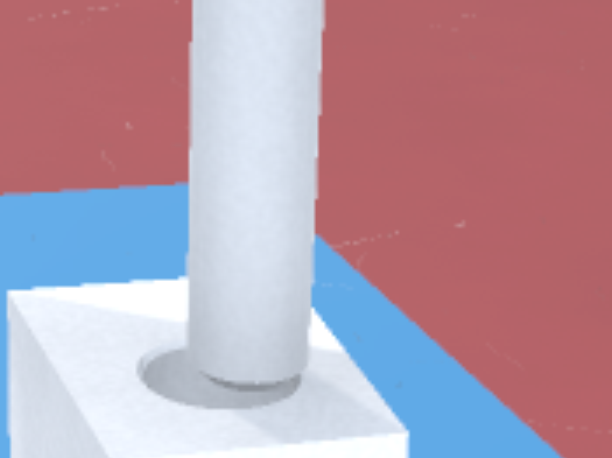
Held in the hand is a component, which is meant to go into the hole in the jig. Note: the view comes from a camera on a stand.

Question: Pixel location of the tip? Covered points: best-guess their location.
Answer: (247, 373)

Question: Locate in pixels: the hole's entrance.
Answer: (219, 372)

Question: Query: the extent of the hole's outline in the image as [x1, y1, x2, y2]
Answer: [143, 340, 295, 406]

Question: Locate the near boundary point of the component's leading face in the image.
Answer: (247, 391)

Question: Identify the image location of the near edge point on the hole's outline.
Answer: (218, 406)

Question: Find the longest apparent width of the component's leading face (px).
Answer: 84 px

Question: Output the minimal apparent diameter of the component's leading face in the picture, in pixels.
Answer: 37 px

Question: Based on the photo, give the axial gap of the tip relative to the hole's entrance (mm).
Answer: 0.2 mm

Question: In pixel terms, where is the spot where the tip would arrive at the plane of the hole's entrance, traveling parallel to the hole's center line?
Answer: (247, 374)
